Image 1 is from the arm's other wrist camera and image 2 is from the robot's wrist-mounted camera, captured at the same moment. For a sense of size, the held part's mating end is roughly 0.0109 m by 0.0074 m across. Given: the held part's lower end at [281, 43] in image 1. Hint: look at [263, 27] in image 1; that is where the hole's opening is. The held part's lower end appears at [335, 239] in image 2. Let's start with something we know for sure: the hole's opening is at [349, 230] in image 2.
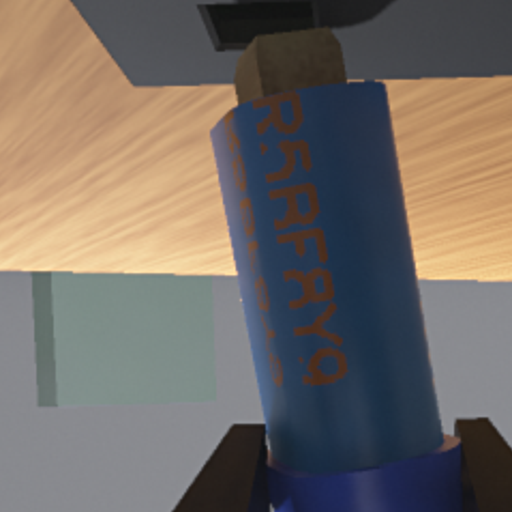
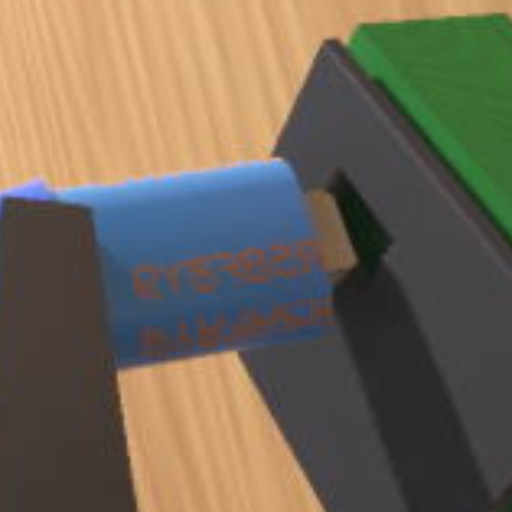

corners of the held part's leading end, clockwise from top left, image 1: [256, 36], [328, 26], [304, 50], [237, 59]
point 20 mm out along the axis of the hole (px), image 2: [211, 252]
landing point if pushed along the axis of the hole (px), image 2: [344, 238]
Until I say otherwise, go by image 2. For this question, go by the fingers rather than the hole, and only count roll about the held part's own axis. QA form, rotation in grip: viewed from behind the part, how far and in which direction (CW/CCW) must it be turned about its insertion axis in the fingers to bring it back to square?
16° CCW
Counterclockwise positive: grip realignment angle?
+16°
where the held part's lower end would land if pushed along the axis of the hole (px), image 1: [281, 27]
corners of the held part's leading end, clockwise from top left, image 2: [332, 195], [356, 261], [338, 282], [315, 218]
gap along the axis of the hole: 1.4 mm
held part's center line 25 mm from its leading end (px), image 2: [146, 270]
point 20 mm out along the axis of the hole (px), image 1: [271, 259]
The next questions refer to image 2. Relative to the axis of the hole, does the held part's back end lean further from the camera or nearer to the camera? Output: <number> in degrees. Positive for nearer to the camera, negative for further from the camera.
-10
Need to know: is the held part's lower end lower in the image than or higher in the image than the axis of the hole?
lower
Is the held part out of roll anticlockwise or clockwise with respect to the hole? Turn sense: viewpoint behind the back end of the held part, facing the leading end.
clockwise
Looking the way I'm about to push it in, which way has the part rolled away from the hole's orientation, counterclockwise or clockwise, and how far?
Clockwise, 15°.
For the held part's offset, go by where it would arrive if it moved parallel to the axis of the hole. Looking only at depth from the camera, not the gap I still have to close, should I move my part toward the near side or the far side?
Toward the near side.
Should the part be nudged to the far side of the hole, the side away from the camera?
No
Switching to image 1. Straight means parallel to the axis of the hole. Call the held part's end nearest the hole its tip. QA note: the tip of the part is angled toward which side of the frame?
Left
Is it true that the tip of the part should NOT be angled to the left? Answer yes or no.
yes
